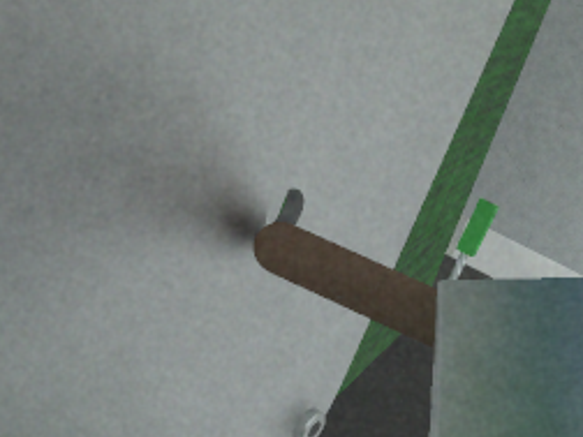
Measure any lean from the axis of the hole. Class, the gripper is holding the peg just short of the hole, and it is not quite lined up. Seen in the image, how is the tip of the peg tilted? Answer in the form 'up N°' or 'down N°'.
down 6°

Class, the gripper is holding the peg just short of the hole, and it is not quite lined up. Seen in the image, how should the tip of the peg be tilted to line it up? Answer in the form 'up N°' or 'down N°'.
up 6°

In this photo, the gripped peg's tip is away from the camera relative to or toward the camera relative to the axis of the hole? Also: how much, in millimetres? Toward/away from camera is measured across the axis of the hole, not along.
2.0 mm toward
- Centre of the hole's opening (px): (285, 213)
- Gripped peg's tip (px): (259, 238)
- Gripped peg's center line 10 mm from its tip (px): (345, 277)
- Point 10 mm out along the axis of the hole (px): (363, 258)
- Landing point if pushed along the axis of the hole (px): (257, 237)
